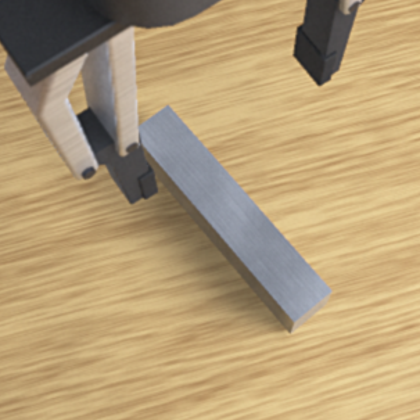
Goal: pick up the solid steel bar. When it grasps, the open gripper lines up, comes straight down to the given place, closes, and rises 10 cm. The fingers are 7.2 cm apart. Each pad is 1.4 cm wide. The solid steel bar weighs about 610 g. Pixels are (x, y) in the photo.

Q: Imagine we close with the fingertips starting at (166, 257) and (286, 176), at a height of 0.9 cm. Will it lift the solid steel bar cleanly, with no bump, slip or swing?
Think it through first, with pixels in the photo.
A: Way in: clear.
The fingers overlap it by 2.0 cm from their tips.
Width at the pads: 2.3 cm
Once gripped, the pads press on it head-on.
Weight: about 610 g
Center of mass: (228, 218), 0.2 cm horizontally from the middle of where it's gripped
The pads can hold that.
Answer: Yes
